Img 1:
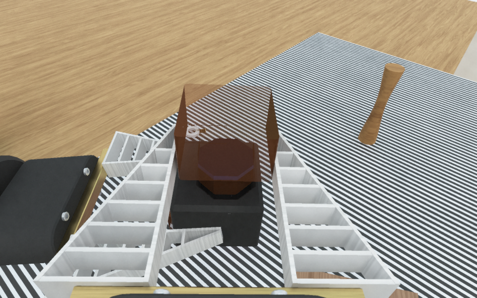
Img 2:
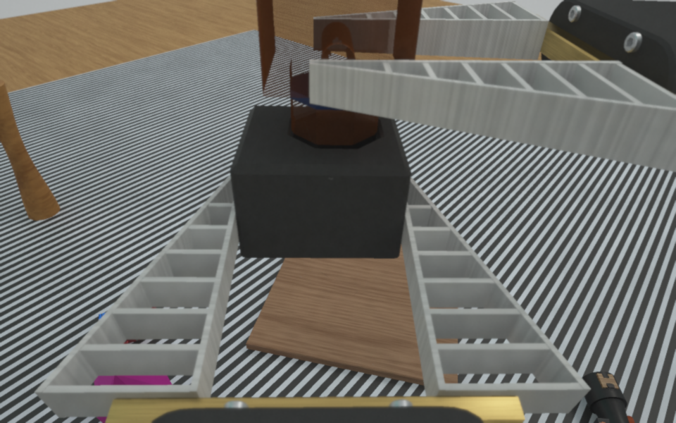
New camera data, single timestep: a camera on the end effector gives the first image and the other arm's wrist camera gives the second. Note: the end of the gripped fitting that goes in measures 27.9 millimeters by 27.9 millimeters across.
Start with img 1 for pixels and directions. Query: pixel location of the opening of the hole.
(226, 176)

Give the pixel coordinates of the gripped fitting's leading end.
(225, 175)

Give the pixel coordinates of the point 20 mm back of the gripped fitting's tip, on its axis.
(226, 148)

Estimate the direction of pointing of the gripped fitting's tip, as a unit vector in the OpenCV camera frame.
[-0.05, 0.74, 0.67]

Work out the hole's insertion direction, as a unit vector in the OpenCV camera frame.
[-0.05, 0.74, 0.67]

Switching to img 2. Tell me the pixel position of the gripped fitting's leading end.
(334, 126)

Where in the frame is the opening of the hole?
(335, 126)

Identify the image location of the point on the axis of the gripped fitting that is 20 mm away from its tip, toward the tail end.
(335, 67)

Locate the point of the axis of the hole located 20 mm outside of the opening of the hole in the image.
(337, 67)

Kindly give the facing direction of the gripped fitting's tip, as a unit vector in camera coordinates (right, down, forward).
[-0.03, 0.81, 0.58]

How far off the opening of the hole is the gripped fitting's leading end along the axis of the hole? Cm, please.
0.02 cm

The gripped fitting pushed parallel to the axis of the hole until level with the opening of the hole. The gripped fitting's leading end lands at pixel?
(333, 127)

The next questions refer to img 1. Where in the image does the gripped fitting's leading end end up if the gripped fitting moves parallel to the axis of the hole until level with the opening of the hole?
(225, 175)
